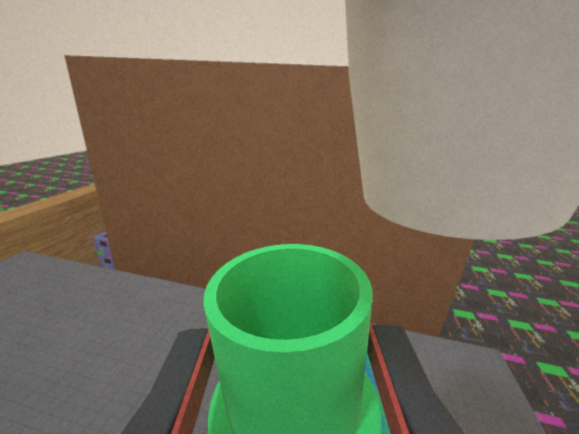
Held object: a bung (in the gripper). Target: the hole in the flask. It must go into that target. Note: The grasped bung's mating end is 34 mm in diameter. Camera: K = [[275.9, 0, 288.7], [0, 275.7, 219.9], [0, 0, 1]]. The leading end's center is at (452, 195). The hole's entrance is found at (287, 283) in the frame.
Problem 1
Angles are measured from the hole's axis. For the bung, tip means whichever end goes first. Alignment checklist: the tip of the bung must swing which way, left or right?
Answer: left
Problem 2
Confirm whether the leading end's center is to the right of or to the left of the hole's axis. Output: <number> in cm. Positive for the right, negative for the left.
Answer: 3.08
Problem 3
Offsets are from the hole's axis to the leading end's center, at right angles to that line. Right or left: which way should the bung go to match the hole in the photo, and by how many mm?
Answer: Left, 30.8 mm
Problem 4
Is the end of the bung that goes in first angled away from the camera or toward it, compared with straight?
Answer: away
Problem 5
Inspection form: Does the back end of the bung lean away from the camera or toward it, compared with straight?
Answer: The back end leans 4° toward the camera.
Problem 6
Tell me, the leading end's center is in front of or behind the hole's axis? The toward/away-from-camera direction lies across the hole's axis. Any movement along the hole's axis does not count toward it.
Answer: in front
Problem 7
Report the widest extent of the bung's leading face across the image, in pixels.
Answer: 206 px
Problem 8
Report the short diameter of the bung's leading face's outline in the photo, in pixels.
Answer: 68 px
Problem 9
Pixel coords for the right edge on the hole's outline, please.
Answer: (359, 292)
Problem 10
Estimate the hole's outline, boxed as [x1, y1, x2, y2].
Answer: [216, 248, 359, 339]
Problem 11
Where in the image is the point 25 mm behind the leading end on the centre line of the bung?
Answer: (484, 13)
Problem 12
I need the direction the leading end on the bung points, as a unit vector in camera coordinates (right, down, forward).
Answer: [0.10, 0.89, 0.45]
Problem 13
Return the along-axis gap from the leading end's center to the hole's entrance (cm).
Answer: 2.53 cm
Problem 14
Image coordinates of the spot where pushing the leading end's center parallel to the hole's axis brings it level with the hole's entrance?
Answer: (428, 311)
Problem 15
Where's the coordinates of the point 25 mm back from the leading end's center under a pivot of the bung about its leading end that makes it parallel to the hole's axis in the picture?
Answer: (490, 15)
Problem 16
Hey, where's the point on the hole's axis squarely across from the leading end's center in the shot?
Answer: (282, 183)
